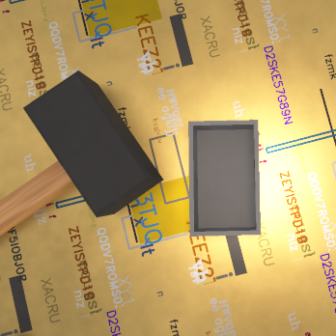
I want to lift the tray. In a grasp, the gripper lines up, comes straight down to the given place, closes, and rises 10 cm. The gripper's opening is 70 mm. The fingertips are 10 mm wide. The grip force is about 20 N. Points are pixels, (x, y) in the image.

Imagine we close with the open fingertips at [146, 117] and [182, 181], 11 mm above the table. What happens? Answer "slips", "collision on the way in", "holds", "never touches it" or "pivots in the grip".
never touches it
